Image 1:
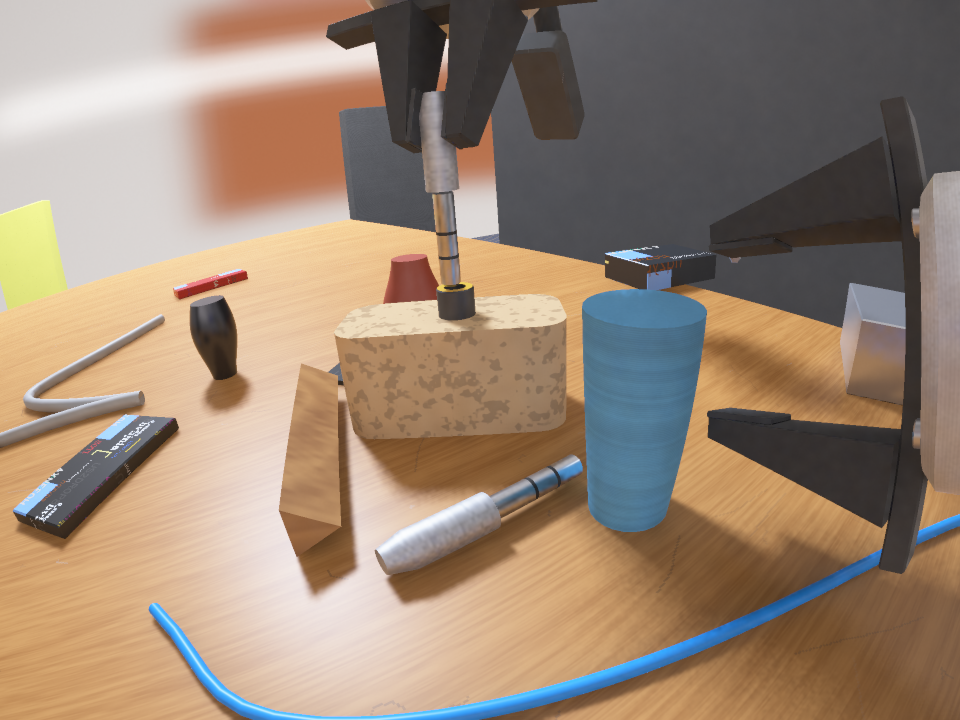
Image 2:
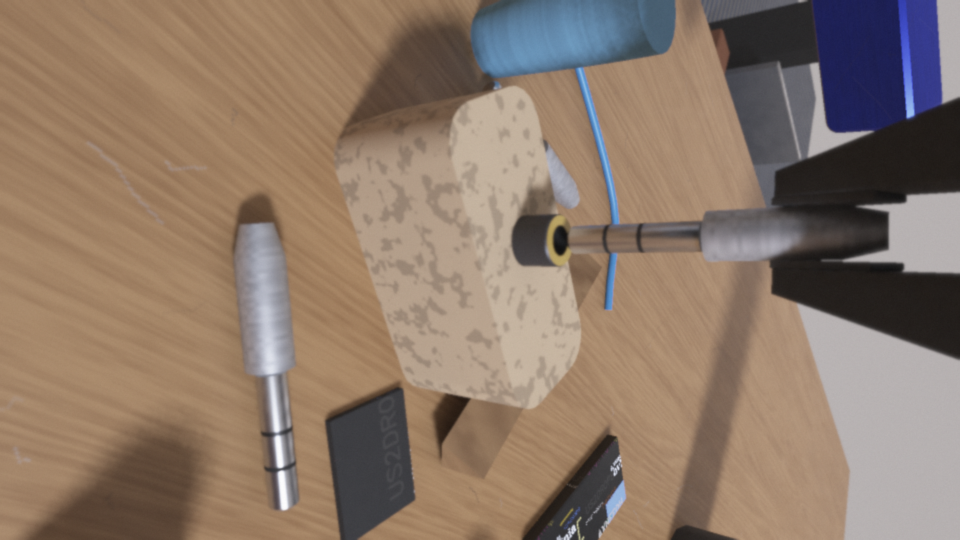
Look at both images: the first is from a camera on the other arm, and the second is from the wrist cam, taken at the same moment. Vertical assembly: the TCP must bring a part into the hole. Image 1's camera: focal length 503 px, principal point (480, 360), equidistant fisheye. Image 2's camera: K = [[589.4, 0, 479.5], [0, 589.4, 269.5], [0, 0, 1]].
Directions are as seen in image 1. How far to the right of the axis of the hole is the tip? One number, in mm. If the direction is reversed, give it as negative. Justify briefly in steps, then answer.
Tip at (451, 284), hole at (454, 286)
Gap along the axis ≈ 1.3 mm
Pushed straight in, it lands at (451, 289)
Its miss has a component of 3.3 px left
Scale that way ≈ 3.16 px/mm
Offset = 3.3 / 3.16 = 1.0 mm
=> -1.0

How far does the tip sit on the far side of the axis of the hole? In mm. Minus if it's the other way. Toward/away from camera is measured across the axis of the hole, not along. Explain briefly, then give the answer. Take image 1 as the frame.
Image 1: tip at (451, 284), hole at (454, 286)
Image 2: tip at (570, 240), hole at (560, 240)
Let g be the gap along the axis, d the offset away from image 1's camera, and s the offset to the right in image 1
s ≈ -1.0 mm
In image 1 it looks 0.7 mm out along the axis: 0.97 g + 0.26 d = 0.7
In image 2 it looks 2.4 mm out along the axis: 0.86 g - 0.45 d - 0.23 s = 2.4
Solving: g = 1.3 mm, d = -2.3 mm
=> -2.3

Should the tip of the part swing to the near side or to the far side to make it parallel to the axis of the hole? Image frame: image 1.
Near side

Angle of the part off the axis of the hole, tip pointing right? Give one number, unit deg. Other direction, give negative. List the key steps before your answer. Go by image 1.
Tip at (451, 284)
50 mm back along its center line: (436, 123)
If it were straight, that would be at (437, 124)
The difference has a component of 0.8 px left
At about 3.43 px/mm, that's 0.8 / 3.43 = 0.2 mm
Its tail end leans asin(0.2 / 50) = 0° that way
=> 0

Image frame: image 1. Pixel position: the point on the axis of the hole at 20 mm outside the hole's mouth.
(449, 224)

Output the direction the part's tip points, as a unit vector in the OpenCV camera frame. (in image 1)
[0.07, 0.90, 0.44]

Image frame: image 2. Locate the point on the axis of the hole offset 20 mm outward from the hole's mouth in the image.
(645, 239)

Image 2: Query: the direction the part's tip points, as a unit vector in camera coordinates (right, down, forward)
[-0.82, 0.00, 0.58]

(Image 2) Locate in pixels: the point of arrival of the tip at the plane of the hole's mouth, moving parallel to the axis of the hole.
(565, 240)

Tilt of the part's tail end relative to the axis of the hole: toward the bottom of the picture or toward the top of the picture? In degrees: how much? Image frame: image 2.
Up, 1 degree

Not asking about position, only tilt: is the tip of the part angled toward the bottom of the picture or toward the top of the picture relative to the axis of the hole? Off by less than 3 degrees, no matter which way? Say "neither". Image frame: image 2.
neither
